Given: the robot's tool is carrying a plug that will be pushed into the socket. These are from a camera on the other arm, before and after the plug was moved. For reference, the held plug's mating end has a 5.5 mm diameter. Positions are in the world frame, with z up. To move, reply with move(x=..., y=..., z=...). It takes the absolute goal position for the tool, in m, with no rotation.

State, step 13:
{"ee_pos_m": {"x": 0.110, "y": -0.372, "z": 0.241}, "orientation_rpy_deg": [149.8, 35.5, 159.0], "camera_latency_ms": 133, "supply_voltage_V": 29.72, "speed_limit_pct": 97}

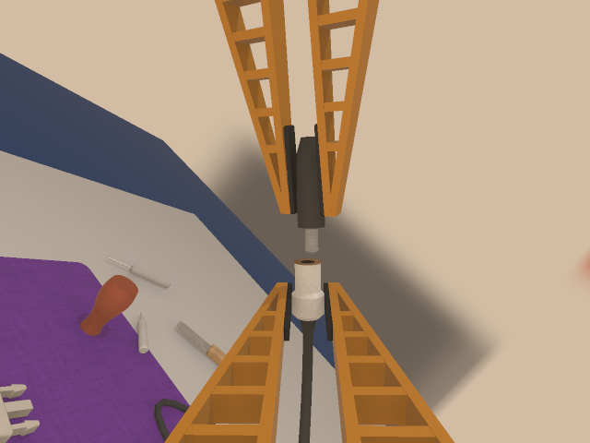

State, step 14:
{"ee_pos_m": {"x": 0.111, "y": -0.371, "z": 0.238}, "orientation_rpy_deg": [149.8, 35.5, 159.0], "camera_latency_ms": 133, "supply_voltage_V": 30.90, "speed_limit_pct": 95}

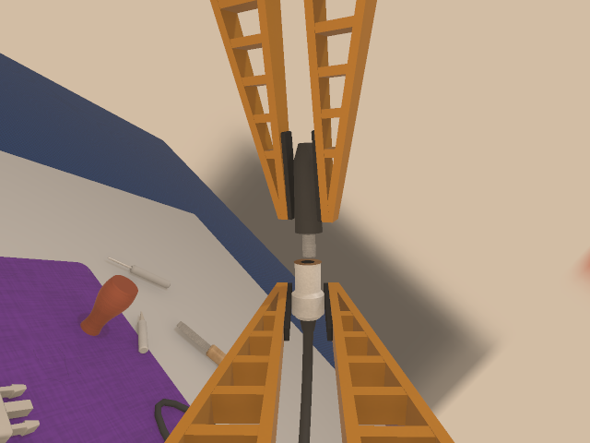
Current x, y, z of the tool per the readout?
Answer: {"x": 0.111, "y": -0.371, "z": 0.238}

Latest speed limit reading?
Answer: 95%

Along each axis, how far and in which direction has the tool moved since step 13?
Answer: {"x": 0.001, "y": 0.001, "z": -0.003}

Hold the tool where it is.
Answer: move(x=0.111, y=-0.371, z=0.238)
